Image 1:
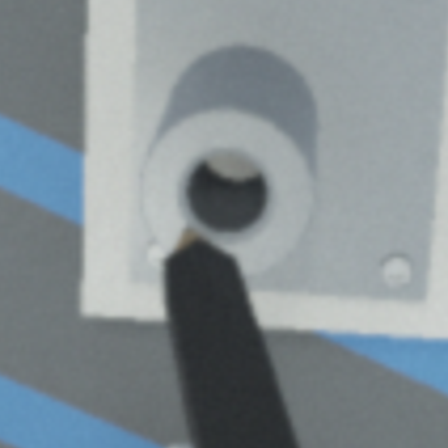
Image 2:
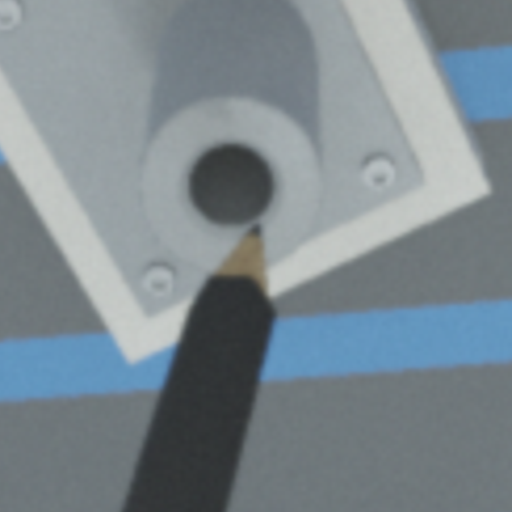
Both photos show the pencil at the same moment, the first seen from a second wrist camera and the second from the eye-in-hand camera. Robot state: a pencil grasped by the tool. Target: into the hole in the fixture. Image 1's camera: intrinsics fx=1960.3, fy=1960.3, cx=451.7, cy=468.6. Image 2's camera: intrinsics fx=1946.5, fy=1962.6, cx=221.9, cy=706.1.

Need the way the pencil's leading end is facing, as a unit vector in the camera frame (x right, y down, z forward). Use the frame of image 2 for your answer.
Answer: [0.15, -0.64, 0.75]
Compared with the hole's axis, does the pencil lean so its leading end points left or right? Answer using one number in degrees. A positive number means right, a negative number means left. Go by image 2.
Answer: 7
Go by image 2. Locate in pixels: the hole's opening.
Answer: (231, 189)
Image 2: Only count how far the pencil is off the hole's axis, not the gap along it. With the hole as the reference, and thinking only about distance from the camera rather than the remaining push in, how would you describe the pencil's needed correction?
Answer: Further from the camera
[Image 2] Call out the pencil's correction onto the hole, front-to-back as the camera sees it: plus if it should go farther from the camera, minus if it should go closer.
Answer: +2.4 mm
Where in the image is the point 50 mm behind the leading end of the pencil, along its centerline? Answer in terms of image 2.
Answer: (192, 447)
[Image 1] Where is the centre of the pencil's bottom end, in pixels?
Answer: (187, 230)
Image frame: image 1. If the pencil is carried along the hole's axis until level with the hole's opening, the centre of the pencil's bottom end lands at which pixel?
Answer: (196, 196)
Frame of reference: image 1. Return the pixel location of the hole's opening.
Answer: (226, 196)
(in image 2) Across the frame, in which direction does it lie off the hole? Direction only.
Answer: right
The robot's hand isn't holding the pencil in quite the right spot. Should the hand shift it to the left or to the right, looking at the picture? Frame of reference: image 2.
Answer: It should shift it to the left.
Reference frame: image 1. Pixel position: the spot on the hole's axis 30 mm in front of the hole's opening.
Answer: (214, 256)
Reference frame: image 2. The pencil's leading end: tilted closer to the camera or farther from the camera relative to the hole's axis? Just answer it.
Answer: Closer
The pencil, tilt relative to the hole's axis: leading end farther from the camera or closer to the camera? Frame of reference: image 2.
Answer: Closer
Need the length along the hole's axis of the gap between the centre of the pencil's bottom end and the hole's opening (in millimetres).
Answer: 17.5 mm
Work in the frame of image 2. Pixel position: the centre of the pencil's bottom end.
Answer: (257, 227)
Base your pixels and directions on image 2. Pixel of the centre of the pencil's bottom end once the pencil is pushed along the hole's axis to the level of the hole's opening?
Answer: (258, 172)
